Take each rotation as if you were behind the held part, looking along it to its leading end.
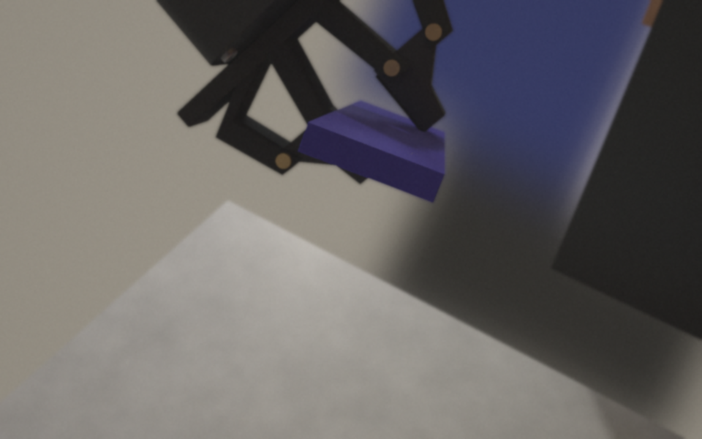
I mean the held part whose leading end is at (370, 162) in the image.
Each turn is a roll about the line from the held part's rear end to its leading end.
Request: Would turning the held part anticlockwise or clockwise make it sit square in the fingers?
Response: anticlockwise
